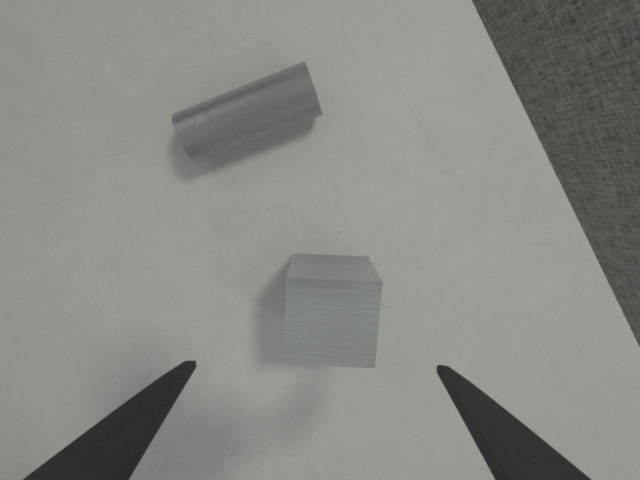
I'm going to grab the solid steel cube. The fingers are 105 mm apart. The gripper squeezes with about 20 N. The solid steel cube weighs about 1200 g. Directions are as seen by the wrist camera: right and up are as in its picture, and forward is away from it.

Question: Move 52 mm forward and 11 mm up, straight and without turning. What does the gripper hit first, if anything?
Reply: Nothing

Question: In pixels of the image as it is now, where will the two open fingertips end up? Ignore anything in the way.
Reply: (229, 311) and (405, 314)

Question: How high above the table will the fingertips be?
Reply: 46 mm

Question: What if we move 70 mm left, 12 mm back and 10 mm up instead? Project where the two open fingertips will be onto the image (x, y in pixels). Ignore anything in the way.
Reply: (9, 349) and (271, 354)

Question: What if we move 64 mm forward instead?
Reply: (234, 325) and (400, 328)
